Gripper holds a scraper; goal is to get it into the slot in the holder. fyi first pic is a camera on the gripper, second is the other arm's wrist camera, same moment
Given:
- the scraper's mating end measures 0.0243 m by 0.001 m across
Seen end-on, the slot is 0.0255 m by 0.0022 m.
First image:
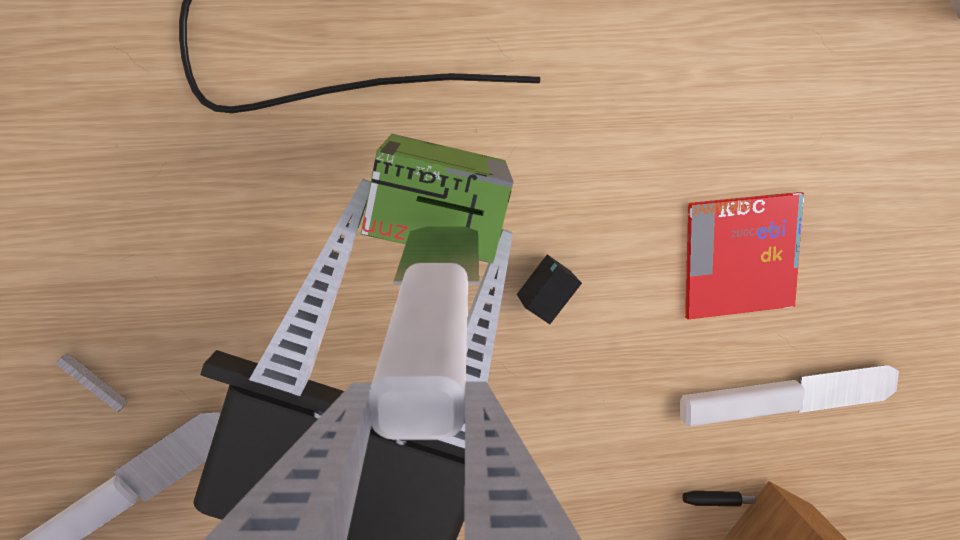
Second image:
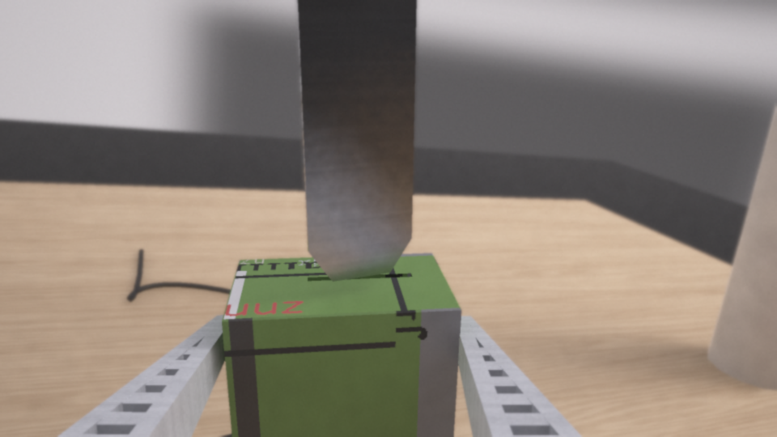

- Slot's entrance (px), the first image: [450, 205]
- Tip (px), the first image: [445, 226]
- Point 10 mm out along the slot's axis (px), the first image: [449, 211]
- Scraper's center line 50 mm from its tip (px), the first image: [438, 267]
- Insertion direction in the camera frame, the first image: [-0.02, -0.29, 0.96]
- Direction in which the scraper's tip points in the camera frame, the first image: [-0.01, -0.30, 0.95]
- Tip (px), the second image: [361, 276]
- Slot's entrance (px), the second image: [360, 277]
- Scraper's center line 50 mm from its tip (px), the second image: [359, 50]
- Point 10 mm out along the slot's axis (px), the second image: [360, 238]
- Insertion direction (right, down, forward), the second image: [-0.01, 0.94, 0.33]
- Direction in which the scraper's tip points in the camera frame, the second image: [-0.01, 0.94, 0.34]
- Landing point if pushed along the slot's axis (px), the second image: [361, 290]
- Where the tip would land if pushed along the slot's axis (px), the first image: [445, 224]
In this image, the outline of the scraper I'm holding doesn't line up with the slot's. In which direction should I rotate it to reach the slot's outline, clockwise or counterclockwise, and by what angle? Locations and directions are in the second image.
Clockwise, 13°.
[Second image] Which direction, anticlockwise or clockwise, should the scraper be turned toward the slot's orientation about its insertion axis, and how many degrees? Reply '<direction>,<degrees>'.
clockwise,13
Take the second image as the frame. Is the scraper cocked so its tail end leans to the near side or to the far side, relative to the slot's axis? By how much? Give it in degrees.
Near side, 1°
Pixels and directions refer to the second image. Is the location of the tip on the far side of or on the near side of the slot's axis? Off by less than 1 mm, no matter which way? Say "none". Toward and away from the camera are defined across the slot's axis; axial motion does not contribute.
Near side
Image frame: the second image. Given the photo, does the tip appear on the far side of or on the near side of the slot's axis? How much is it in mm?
Near side, 7.4 mm
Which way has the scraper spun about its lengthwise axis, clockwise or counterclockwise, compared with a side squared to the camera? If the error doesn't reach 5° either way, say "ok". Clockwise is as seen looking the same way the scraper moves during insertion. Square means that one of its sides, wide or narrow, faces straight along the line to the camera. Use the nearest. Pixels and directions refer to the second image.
Counterclockwise
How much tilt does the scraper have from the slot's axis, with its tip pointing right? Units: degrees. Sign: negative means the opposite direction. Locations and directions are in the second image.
+1
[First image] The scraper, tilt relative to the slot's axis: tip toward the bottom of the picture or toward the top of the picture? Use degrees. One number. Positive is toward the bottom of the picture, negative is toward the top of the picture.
-1
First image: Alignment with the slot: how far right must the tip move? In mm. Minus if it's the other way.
+2.0
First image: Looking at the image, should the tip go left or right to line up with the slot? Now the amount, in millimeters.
Right, 2.0 mm
